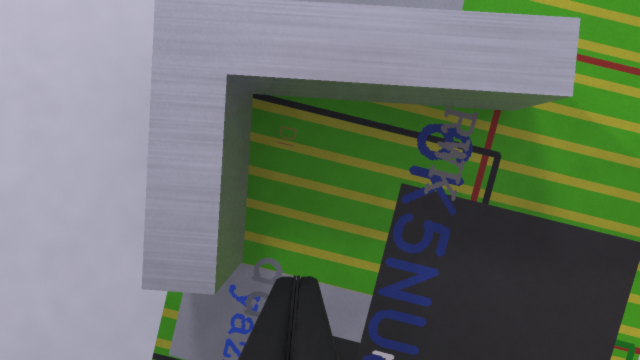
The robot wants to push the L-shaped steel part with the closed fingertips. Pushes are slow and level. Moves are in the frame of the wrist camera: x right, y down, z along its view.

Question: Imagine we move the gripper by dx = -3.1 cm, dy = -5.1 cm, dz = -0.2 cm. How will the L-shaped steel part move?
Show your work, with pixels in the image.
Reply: The push goes from [297, 281] to [182, 95].
In the image, it goes mostly up.
The center of mass is at [303, 102].
The push's line passes left of the center of mass.
Pushing up, left of the center of mass, turns it clockwise.
Answer: It slides, and turns clockwise by about 35° (seen from above).
